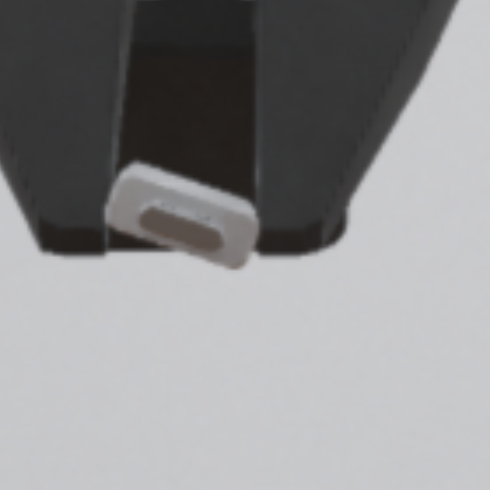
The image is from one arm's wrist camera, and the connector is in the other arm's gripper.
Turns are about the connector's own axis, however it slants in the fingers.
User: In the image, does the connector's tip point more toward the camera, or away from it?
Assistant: toward
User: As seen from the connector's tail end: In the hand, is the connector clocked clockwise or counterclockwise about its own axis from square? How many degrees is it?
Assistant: counterclockwise, 19°
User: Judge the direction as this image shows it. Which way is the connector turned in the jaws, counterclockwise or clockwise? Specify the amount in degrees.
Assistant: clockwise, 19°
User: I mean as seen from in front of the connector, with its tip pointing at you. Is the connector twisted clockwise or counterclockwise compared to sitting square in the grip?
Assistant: clockwise
